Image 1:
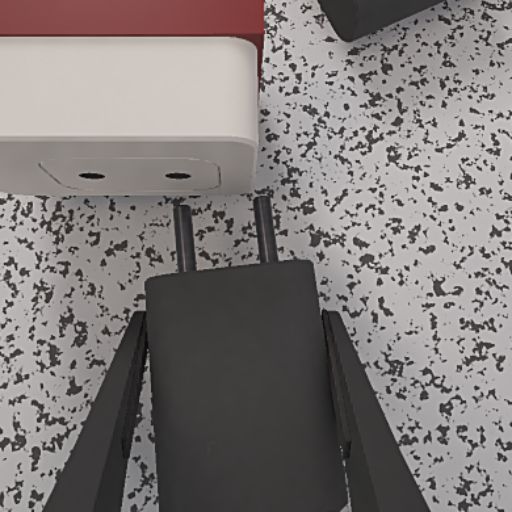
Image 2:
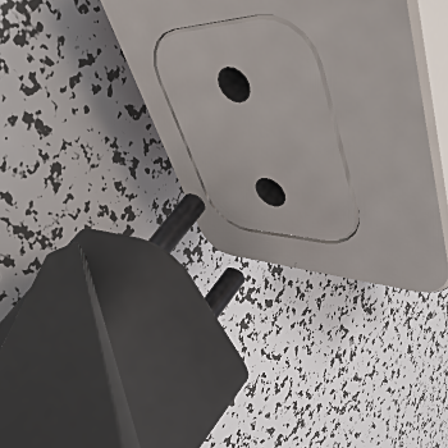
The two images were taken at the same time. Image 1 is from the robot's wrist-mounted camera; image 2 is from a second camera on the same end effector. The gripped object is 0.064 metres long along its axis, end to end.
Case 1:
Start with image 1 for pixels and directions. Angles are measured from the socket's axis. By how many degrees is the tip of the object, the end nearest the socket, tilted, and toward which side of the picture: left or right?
6° to the left
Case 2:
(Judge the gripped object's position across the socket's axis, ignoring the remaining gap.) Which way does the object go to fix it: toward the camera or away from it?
Toward the camera, 11.0 mm.
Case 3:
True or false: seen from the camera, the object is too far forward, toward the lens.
False
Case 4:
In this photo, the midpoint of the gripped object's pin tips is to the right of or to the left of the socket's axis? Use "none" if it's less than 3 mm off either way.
right
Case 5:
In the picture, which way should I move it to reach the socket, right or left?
left
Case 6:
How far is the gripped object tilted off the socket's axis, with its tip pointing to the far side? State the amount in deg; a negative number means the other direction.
1
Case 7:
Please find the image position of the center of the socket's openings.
(135, 176)
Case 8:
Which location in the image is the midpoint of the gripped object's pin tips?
(221, 201)
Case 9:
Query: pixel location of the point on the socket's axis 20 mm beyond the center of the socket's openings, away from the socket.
(130, 268)
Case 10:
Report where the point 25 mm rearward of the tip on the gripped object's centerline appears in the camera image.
(233, 310)
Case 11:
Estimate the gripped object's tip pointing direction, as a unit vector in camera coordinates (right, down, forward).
[-0.11, -0.94, 0.33]
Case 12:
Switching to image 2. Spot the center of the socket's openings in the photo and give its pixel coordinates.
(253, 141)
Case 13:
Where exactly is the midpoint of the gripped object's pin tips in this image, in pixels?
(217, 238)
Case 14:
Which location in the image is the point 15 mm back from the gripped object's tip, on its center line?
(170, 299)
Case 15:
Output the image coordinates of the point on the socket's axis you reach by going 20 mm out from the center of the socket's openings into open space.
(171, 222)
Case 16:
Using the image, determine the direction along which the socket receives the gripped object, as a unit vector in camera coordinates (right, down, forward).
[0.66, -0.67, 0.34]
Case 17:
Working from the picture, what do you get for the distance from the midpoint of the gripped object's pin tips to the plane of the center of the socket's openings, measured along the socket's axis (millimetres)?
3.2
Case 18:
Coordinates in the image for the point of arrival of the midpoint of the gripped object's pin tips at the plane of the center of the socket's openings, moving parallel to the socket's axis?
(227, 228)
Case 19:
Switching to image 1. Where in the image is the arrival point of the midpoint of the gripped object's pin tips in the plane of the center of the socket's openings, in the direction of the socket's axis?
(221, 188)
